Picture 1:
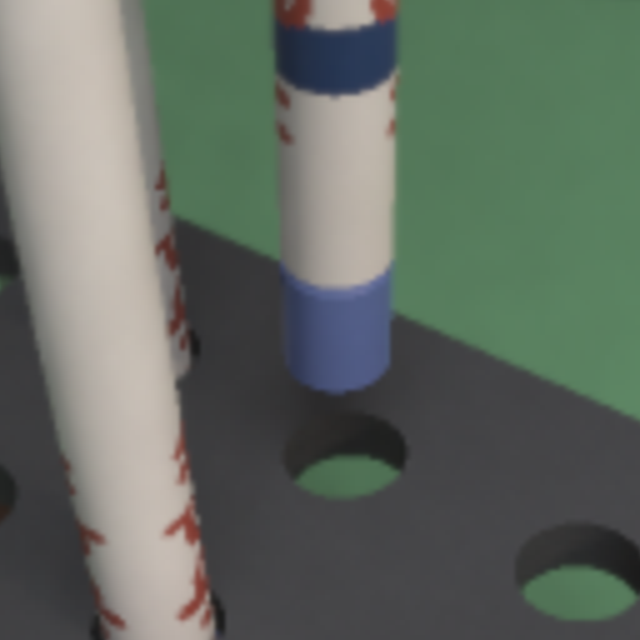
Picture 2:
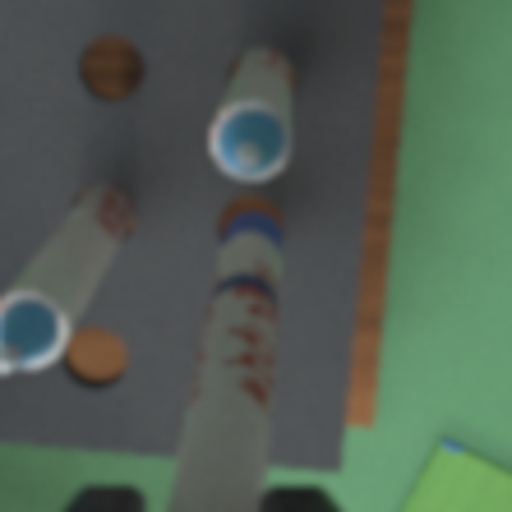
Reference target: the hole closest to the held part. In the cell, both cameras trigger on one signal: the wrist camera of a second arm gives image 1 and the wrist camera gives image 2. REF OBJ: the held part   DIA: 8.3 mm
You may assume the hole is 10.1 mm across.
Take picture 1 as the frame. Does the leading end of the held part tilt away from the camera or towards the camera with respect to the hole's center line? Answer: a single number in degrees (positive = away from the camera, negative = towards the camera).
3.2
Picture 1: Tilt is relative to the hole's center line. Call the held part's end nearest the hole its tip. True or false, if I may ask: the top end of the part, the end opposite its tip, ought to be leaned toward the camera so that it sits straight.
False
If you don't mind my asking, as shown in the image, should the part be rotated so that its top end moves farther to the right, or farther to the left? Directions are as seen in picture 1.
Its top end should move 2.8° farther to the left.
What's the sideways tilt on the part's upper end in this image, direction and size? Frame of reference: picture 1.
Right, 2.8°
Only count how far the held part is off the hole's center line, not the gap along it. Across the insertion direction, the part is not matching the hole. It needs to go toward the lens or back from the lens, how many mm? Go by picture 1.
Toward the lens, 1 mm.
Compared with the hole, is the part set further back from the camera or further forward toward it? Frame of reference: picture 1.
Further back
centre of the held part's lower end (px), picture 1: [337, 363]
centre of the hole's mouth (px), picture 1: [345, 453]
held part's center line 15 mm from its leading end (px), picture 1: [336, 212]
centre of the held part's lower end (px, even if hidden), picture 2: [253, 237]
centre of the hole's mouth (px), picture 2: [250, 228]
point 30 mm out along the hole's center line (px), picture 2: [244, 279]
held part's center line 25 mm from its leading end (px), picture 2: [245, 296]
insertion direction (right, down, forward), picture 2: [0.06, -0.15, 0.99]
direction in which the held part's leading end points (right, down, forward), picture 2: [0.08, -0.22, 0.97]
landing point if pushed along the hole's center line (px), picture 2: [255, 224]
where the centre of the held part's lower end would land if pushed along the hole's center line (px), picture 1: [343, 445]
